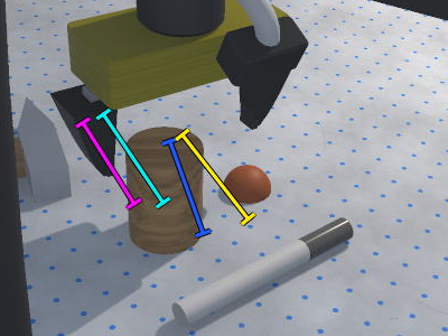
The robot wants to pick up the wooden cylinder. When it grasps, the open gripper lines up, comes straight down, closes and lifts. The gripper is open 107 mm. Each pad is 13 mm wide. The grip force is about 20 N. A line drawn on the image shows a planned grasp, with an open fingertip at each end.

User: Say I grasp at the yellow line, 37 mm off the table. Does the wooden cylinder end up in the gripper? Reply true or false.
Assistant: false
